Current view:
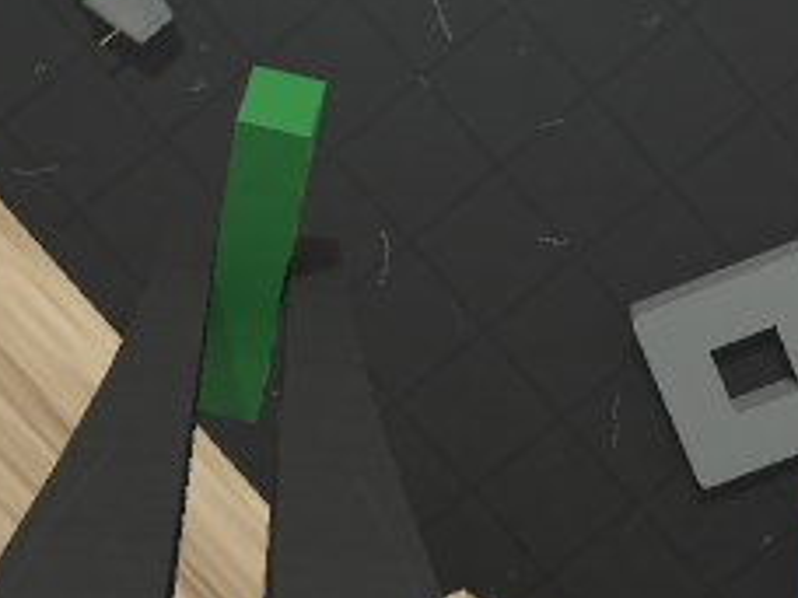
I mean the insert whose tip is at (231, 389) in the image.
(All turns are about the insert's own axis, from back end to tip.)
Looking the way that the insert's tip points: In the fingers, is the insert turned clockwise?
yes

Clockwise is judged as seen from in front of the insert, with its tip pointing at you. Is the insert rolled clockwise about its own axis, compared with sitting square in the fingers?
no
